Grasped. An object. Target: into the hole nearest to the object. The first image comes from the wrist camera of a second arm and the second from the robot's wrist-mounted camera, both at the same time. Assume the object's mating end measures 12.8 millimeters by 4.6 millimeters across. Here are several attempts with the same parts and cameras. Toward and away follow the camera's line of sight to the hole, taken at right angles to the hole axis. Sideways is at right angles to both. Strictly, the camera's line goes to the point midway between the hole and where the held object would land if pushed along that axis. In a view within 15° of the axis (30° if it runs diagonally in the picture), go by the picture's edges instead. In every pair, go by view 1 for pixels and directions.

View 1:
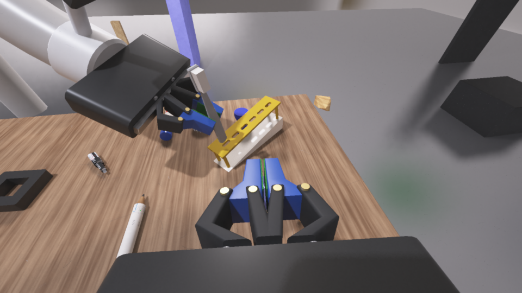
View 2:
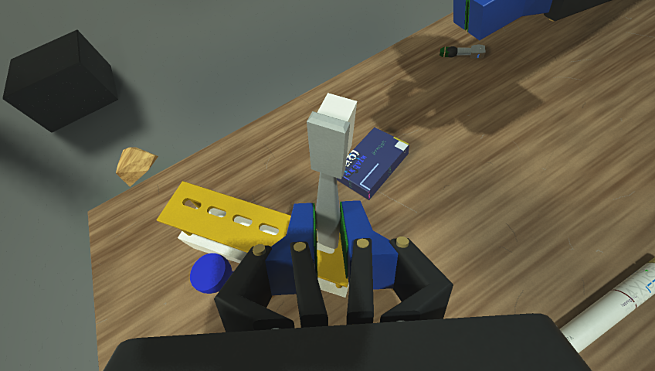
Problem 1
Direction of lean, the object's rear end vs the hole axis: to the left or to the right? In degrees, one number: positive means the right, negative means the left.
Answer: 0
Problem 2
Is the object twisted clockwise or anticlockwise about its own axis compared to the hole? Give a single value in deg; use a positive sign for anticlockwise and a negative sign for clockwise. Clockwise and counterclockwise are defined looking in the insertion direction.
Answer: -3
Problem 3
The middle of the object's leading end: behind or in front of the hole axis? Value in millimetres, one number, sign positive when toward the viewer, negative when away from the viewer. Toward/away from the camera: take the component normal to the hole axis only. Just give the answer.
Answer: 1.3
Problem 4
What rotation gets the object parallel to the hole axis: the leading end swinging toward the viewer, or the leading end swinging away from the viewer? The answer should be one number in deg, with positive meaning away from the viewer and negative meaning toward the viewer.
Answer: 0

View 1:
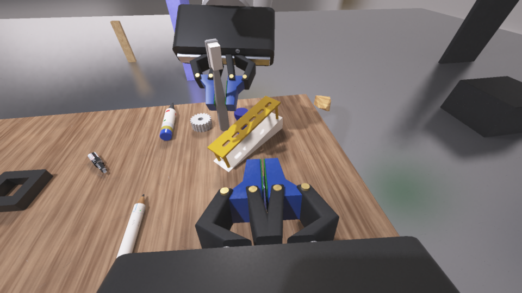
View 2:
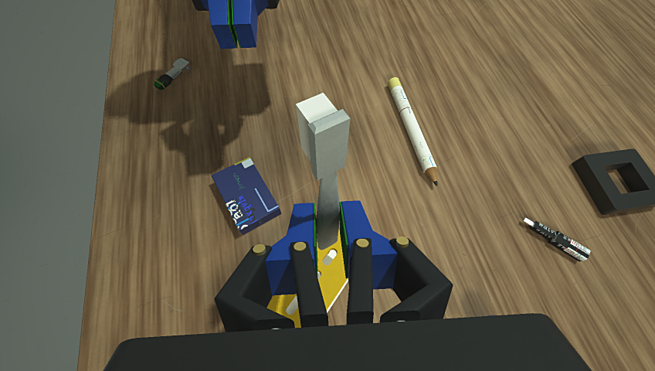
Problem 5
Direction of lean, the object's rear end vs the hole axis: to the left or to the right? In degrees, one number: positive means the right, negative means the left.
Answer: 9
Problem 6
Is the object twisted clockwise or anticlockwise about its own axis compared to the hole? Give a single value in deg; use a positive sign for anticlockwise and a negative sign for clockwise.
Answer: -24
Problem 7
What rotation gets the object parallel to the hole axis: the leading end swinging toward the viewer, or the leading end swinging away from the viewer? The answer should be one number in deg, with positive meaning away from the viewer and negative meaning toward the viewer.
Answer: 1

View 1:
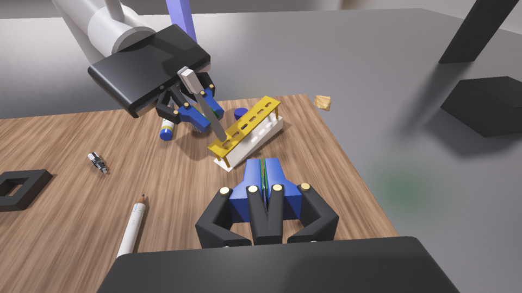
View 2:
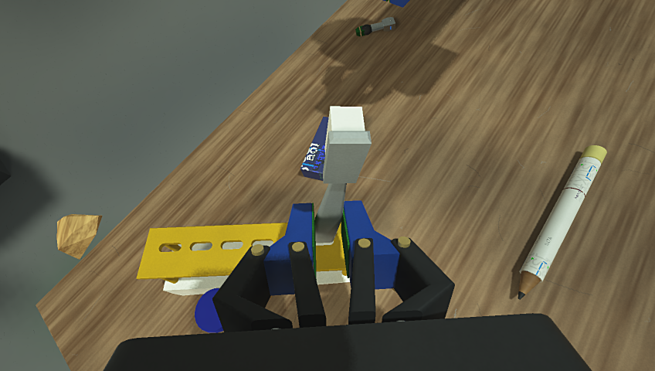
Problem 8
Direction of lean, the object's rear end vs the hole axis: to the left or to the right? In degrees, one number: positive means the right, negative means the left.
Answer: -6
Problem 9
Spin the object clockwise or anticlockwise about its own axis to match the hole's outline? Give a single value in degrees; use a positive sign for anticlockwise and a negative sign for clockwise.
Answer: -1
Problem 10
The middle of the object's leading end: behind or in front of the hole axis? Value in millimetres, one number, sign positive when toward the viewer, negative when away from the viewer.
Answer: -1.5

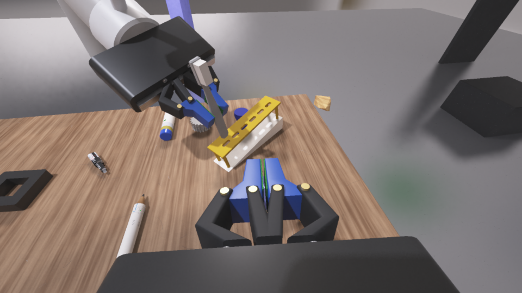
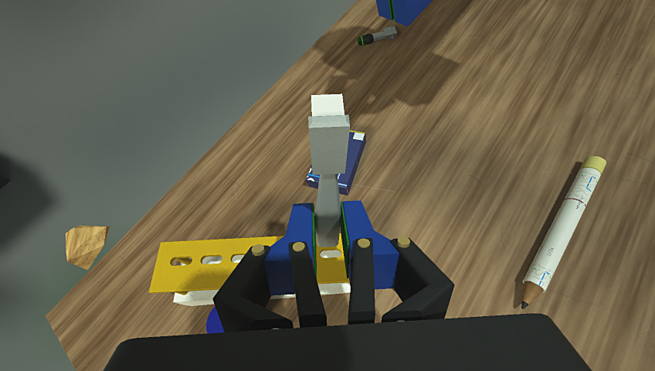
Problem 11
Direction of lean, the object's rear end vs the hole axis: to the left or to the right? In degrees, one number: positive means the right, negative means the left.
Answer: 0
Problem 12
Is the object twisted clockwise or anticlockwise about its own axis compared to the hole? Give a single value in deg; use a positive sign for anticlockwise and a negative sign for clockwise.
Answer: 0
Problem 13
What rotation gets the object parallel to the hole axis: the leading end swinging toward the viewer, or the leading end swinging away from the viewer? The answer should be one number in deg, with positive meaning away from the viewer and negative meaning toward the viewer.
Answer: 0
